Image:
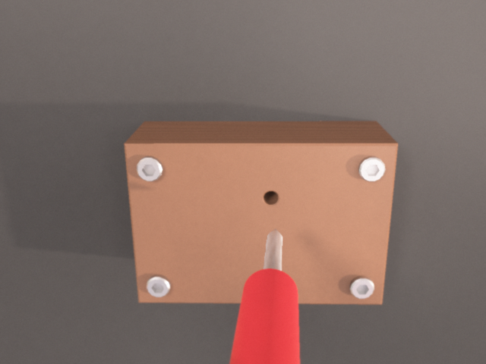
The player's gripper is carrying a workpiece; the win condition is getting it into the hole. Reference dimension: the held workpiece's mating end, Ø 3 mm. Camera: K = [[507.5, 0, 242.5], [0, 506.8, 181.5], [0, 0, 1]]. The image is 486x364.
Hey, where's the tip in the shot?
[275, 229]
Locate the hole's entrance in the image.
[270, 198]
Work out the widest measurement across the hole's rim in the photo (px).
15 px
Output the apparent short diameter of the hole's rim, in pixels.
14 px
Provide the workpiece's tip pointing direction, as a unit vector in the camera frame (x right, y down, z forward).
[0.09, -0.30, 0.95]
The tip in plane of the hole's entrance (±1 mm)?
no
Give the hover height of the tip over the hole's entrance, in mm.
15 mm
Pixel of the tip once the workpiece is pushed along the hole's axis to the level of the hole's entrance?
[273, 202]
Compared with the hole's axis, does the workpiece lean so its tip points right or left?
right
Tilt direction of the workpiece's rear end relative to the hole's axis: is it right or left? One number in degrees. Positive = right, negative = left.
-3
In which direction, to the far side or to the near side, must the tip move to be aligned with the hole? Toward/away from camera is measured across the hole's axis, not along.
near side
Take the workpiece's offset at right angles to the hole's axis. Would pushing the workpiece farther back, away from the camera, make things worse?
Yes
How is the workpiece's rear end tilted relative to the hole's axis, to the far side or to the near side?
near side
